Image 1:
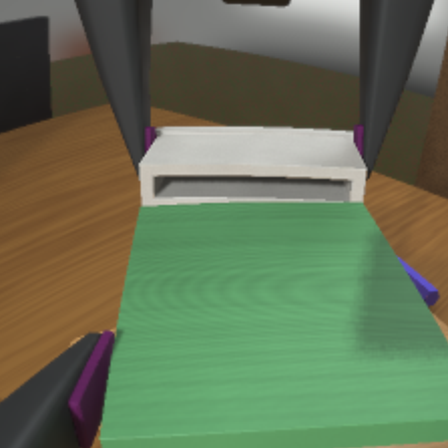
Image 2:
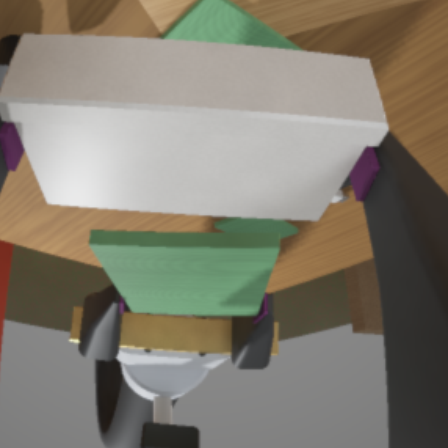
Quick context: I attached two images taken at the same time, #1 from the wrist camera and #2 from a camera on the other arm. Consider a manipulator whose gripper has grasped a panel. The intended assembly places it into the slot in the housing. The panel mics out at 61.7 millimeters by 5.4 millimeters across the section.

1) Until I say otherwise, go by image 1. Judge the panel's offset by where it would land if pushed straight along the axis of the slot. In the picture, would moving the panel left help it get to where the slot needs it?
Yes
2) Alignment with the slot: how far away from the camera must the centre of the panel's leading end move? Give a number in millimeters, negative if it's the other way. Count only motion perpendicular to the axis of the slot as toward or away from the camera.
3
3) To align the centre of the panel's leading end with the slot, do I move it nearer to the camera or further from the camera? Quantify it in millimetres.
3 mm further
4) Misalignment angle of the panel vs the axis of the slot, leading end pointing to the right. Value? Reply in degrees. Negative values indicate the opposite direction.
-6
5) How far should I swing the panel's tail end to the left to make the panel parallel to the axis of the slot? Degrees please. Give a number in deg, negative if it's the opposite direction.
6
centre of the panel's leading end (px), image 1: (252, 210)
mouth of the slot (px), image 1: (252, 187)
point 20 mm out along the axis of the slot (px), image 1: (250, 210)
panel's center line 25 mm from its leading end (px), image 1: (261, 250)
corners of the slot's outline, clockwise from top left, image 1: (152, 176), (352, 181), (350, 202), (154, 198)
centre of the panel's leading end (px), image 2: (182, 239)
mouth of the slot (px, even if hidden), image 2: (184, 187)
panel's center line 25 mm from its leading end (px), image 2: (187, 266)
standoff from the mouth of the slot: 27 mm
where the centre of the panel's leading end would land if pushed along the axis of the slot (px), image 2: (187, 198)
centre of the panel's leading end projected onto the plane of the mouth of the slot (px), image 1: (255, 178)
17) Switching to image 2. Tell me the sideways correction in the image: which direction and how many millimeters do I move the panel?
Left, 1 mm
